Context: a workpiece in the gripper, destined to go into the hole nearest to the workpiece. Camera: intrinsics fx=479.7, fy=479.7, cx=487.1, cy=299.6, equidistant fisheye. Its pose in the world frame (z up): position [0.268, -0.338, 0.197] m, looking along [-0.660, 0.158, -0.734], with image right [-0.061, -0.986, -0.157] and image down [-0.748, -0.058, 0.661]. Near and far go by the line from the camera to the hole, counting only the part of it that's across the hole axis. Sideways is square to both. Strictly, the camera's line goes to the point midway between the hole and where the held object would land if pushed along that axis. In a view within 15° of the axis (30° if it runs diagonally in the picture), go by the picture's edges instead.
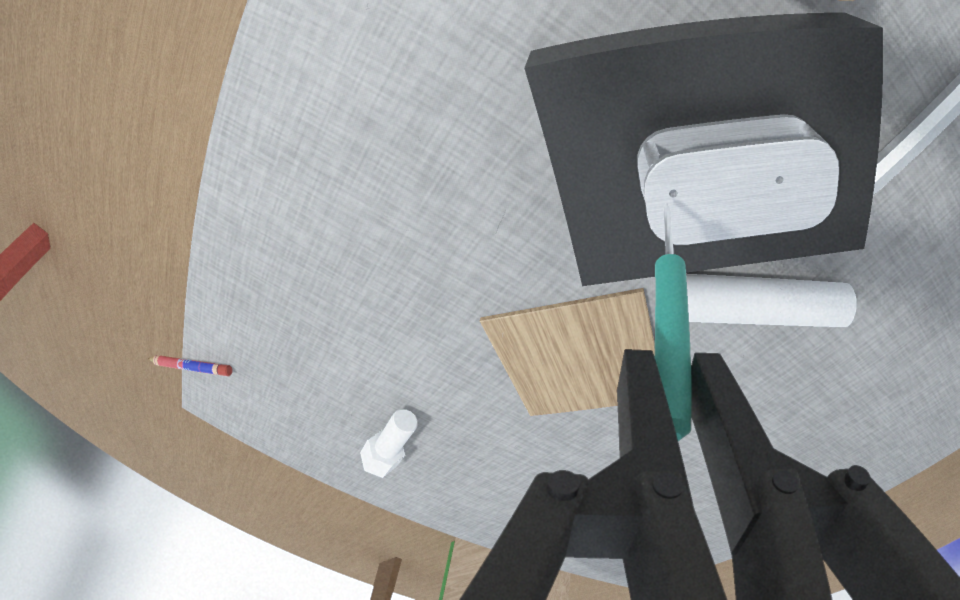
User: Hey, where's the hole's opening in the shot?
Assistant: [673, 193]
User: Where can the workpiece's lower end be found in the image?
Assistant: [666, 202]
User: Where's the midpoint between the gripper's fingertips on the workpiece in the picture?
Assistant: [668, 373]
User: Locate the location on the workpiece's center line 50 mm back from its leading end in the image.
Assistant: [671, 313]
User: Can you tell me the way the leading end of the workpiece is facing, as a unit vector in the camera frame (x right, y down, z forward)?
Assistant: [0.25, -0.70, 0.67]
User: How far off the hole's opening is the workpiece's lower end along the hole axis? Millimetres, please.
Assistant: 5.8 mm
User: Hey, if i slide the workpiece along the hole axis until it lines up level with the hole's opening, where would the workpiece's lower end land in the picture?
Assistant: [663, 194]
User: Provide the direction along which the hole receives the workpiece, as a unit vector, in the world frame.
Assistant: [0.00, 0.00, -1.00]
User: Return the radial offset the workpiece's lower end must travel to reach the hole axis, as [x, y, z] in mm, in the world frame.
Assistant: [0.6, -3.3, 0.0]
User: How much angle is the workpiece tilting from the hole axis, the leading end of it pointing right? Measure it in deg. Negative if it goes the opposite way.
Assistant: 7
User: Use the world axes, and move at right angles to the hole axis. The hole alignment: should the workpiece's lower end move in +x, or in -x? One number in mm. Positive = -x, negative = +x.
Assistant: -0.6
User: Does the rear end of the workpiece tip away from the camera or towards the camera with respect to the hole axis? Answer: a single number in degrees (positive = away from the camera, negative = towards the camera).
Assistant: 1
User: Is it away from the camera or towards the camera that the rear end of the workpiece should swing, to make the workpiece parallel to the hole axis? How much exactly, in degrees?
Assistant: towards, 1°
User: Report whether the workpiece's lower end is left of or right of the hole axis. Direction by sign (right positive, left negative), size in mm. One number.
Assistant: -3.3
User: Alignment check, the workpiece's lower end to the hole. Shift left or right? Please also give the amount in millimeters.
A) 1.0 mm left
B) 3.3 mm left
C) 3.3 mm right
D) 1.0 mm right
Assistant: C
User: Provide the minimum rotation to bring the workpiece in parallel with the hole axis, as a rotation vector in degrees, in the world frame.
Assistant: [6, 3, 0]
